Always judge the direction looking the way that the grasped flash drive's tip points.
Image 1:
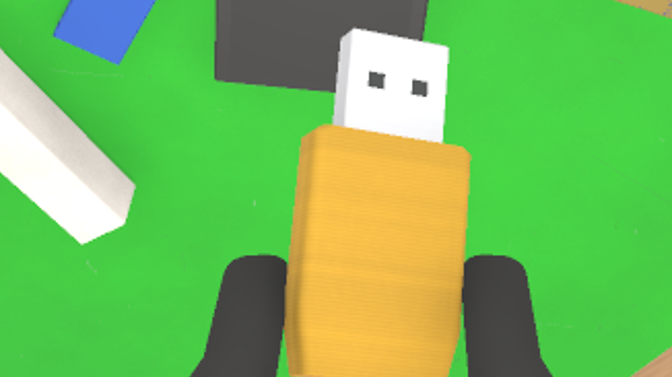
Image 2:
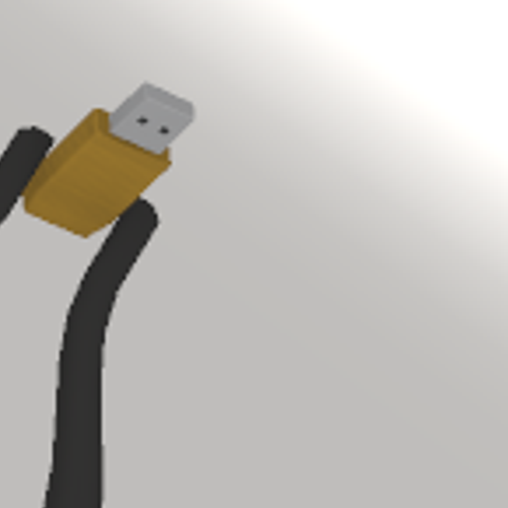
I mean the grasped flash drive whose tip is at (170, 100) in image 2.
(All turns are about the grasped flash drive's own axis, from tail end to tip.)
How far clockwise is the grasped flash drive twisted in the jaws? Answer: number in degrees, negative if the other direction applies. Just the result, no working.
22
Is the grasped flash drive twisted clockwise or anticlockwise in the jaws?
clockwise
